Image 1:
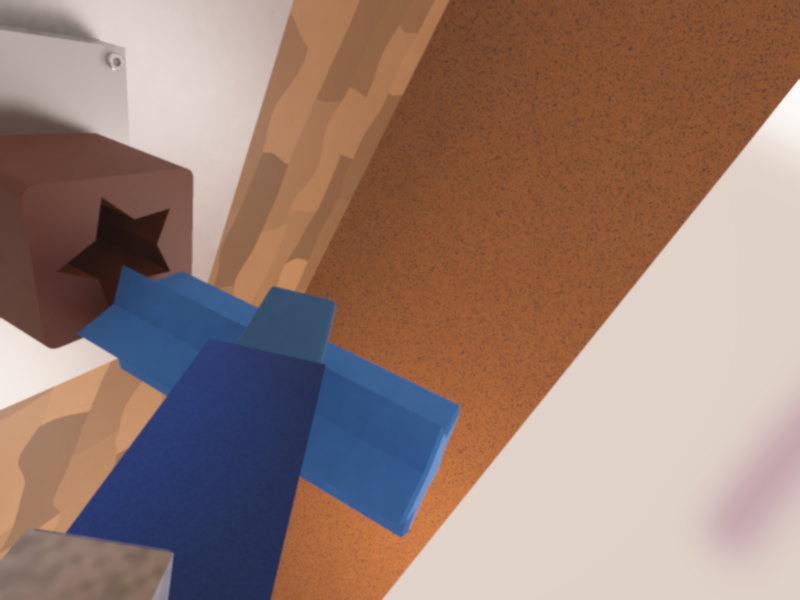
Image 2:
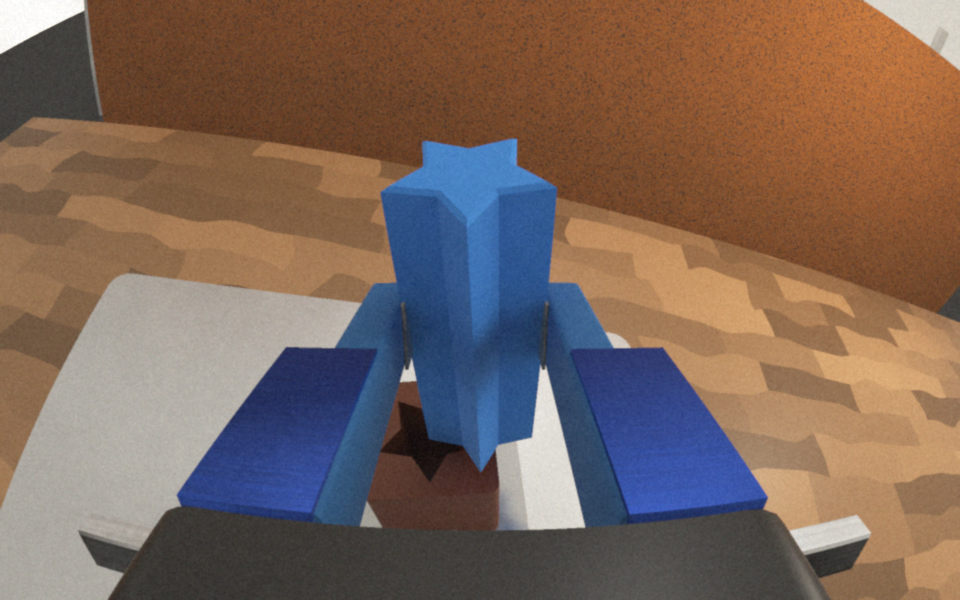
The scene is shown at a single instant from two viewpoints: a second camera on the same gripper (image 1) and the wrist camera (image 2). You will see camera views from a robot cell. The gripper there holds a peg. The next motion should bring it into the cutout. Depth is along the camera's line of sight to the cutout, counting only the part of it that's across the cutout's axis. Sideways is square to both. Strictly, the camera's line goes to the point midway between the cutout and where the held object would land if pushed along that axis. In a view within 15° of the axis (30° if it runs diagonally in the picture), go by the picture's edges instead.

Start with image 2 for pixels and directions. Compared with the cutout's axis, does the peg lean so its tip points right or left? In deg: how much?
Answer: 0.0°

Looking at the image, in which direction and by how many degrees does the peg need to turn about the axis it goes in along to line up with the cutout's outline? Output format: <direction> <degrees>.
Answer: counterclockwise 4.6

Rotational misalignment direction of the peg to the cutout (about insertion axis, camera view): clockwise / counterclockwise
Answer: clockwise
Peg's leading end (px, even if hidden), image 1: [137, 312]
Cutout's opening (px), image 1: [125, 252]
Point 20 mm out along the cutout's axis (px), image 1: [166, 272]
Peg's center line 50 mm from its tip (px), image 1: [239, 367]
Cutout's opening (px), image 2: [428, 434]
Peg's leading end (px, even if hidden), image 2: [480, 426]
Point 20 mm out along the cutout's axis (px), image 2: [423, 410]
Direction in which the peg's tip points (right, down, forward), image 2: [0.03, 0.70, 0.72]
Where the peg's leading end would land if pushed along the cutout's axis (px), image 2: [480, 431]
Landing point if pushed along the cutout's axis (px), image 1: [128, 307]

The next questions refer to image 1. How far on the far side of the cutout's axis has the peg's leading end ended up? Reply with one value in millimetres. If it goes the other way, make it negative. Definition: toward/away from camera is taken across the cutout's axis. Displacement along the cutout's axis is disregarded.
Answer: +15
